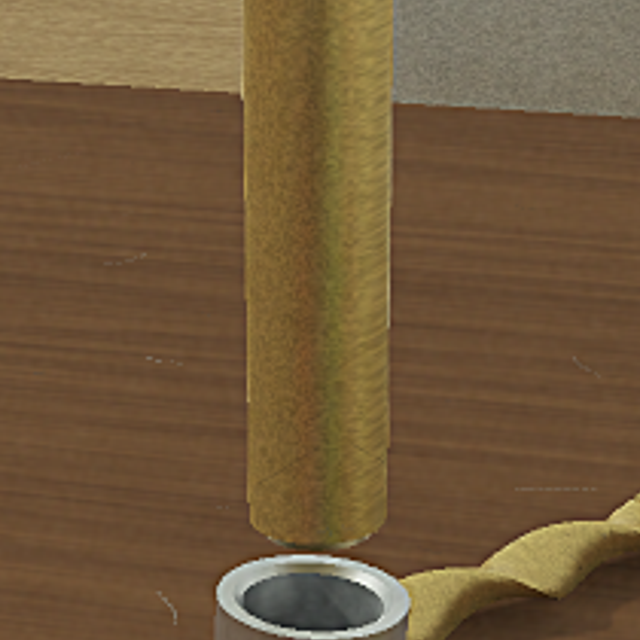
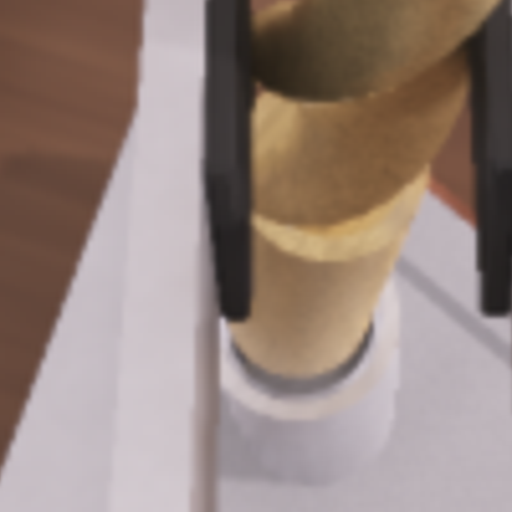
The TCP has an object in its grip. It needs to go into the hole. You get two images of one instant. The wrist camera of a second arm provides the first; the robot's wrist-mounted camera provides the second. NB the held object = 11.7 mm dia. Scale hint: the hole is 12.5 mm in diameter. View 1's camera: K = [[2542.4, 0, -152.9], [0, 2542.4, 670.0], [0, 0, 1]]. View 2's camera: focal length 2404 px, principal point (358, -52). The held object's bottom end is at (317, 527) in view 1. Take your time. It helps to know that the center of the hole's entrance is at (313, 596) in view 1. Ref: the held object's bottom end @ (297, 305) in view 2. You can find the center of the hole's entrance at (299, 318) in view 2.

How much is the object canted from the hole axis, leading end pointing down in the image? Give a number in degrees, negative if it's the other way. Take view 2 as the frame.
0
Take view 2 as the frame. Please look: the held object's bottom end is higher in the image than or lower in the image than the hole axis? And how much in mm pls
0.0 mm
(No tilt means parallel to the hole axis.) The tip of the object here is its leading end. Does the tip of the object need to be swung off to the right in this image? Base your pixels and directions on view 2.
Yes.
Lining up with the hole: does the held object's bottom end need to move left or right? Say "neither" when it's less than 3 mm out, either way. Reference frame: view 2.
neither
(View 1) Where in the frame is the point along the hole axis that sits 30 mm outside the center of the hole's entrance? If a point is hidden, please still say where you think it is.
(336, 270)
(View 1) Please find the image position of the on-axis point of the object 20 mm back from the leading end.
(317, 310)
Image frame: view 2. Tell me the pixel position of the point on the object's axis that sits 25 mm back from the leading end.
(310, 250)
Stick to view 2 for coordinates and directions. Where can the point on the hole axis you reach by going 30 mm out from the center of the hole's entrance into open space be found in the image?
(287, 253)
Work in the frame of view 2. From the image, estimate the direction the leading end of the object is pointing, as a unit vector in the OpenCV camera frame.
[-0.06, 0.30, 0.95]
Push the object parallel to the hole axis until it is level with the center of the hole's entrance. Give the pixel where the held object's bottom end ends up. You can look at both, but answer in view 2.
(300, 318)
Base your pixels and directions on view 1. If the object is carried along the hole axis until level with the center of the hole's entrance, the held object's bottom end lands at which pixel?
(312, 595)
